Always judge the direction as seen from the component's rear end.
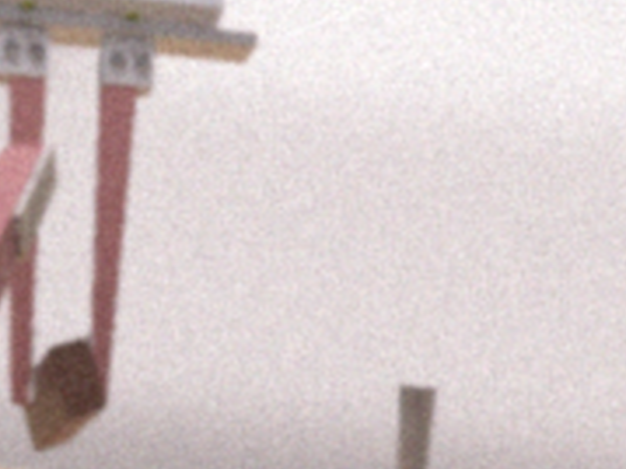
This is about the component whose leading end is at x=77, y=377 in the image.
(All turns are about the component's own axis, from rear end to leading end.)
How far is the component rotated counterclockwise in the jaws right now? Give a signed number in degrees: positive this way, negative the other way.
-19
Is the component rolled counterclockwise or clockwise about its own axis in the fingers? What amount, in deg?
19 degrees clockwise
